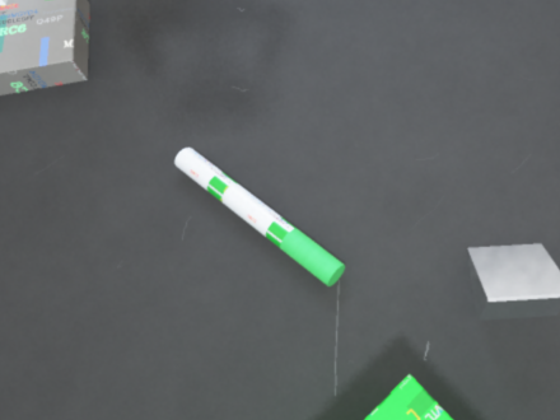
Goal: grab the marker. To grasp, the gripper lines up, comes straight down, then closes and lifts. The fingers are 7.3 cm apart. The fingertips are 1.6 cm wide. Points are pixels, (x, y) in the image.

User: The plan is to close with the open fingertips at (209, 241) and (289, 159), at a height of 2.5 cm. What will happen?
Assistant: The fingers miss it, and close on air.
